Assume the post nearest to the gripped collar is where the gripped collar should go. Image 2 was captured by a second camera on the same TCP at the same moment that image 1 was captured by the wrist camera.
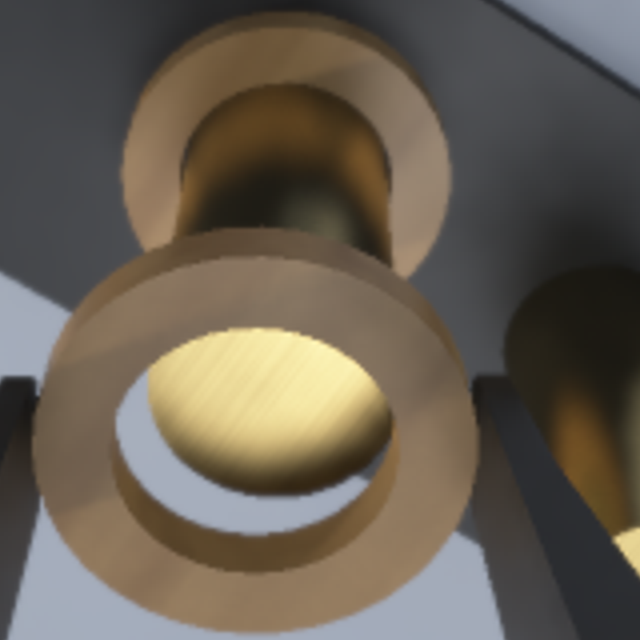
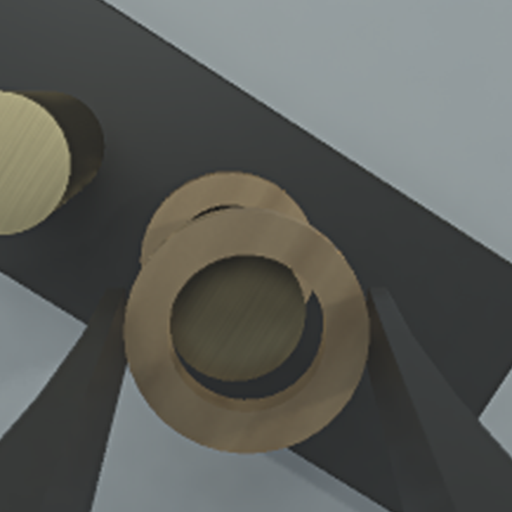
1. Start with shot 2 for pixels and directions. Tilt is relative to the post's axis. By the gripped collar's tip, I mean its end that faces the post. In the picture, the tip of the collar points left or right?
right
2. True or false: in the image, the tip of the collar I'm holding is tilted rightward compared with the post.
True
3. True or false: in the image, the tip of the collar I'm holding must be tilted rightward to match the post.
False
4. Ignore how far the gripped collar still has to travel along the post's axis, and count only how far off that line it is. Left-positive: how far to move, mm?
1.3 mm
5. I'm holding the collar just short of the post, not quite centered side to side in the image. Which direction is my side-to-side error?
Rightward.
